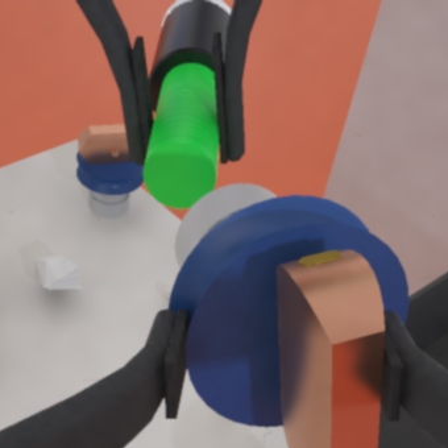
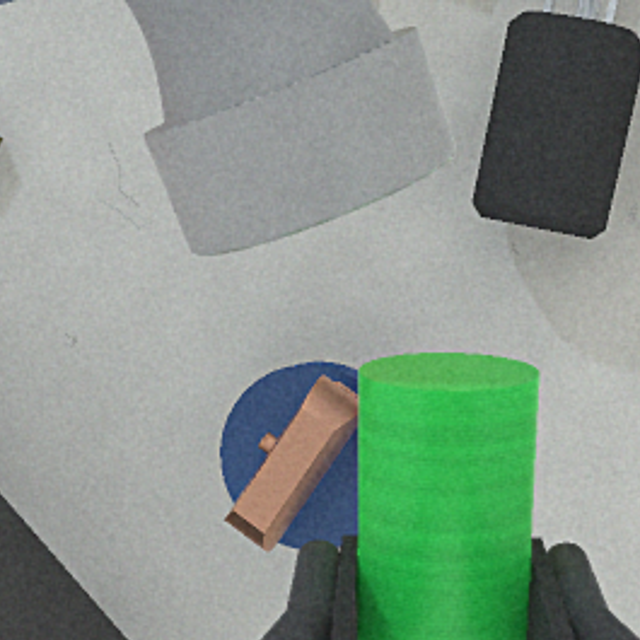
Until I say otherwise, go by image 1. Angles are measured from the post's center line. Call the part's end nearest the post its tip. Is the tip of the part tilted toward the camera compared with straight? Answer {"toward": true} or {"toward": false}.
{"toward": false}
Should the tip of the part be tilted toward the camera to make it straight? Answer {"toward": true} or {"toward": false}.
{"toward": true}
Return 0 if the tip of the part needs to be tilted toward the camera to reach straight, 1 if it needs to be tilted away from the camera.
0
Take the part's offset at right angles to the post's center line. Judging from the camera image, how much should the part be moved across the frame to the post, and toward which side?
11.8 mm toward the left
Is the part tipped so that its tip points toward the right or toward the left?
Its tip points toward the left.
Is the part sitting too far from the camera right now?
Yes
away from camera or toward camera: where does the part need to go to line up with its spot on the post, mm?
toward camera, 5.9 mm
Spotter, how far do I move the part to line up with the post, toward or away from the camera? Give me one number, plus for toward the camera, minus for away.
+5.9 mm
